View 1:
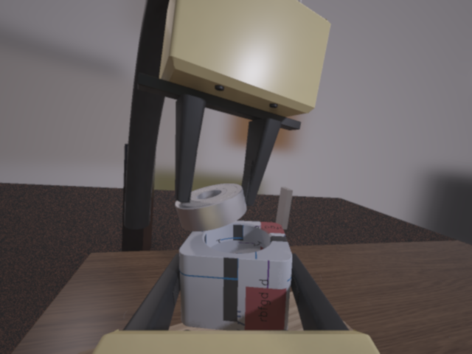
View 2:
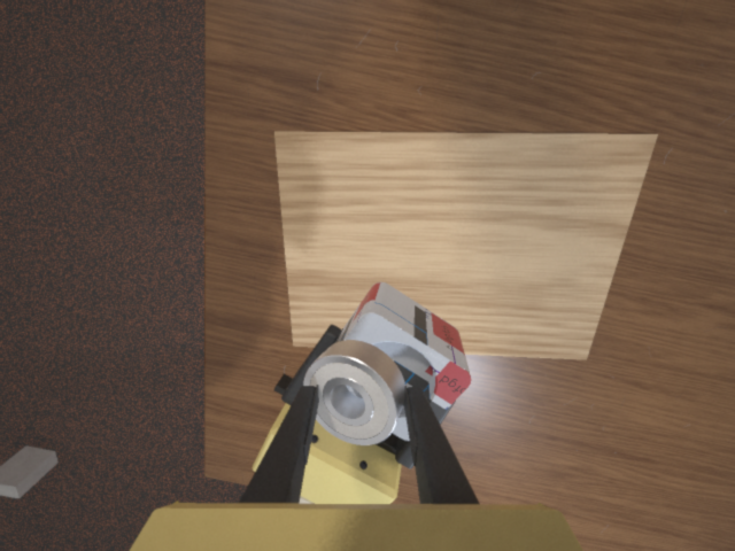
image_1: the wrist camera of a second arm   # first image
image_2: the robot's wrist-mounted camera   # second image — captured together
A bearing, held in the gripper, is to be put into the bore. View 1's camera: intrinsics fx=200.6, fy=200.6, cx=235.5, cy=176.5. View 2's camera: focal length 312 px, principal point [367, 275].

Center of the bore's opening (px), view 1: [237, 235]
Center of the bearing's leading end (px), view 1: [214, 214]
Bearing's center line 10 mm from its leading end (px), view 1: [210, 200]
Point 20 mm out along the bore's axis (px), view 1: [238, 206]
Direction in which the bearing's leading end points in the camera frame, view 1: [0.20, 0.95, 0.22]
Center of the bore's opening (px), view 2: [391, 381]
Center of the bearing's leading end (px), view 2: [360, 382]
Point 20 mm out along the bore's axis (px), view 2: [388, 408]
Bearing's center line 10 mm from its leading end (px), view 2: [351, 395]
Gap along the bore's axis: 14.3 mm
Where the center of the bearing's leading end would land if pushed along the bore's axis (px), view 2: [364, 365]
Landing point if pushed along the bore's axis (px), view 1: [214, 234]

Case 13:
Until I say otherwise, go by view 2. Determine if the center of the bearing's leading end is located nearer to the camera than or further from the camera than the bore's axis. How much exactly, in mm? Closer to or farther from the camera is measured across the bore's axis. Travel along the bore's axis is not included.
Nearer, 6.2 mm

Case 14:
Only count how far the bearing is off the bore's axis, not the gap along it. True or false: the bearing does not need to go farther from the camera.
False
